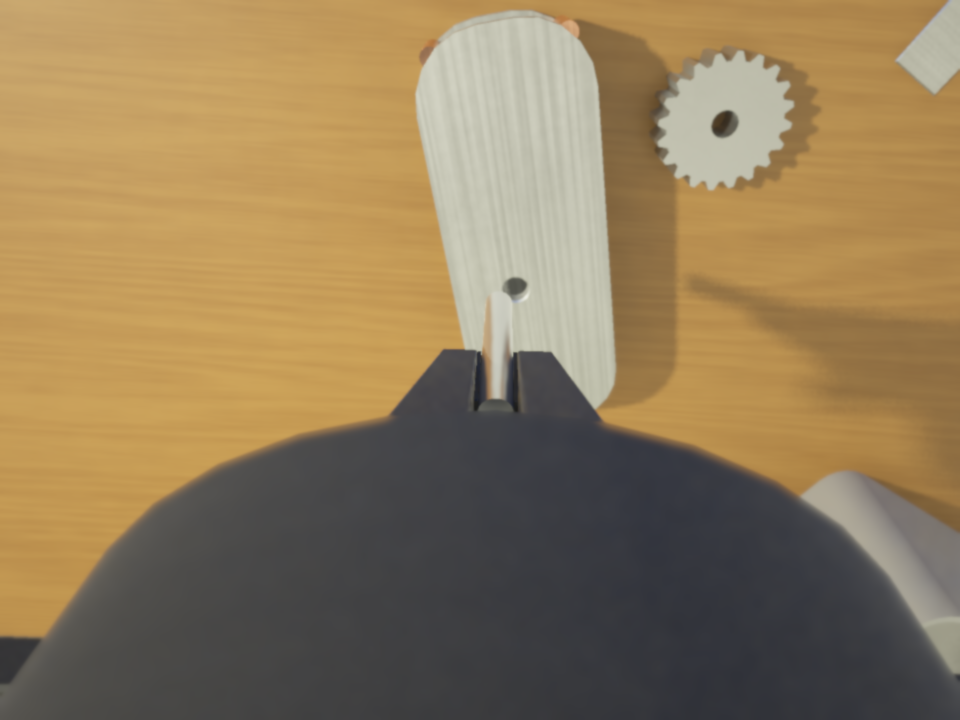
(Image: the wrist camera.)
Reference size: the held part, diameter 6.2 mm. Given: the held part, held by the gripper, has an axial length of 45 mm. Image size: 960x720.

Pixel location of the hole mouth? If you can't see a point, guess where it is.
[515, 289]
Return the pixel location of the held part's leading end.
[498, 303]
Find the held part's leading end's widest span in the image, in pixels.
26
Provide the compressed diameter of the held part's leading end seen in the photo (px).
24
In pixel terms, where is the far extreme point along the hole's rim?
[516, 301]
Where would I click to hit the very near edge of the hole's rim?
[514, 278]
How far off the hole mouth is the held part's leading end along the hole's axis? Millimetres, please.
34 mm
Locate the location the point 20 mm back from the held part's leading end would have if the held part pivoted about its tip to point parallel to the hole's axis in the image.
[501, 347]
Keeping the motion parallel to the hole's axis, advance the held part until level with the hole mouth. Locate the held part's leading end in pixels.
[494, 247]
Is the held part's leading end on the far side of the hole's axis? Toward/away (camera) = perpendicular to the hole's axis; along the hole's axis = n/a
no
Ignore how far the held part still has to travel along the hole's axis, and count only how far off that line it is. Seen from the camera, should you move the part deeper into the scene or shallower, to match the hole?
Deeper
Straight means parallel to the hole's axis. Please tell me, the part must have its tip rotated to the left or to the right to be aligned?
To the left.
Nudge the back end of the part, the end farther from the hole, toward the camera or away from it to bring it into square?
Away from it
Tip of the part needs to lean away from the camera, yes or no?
No
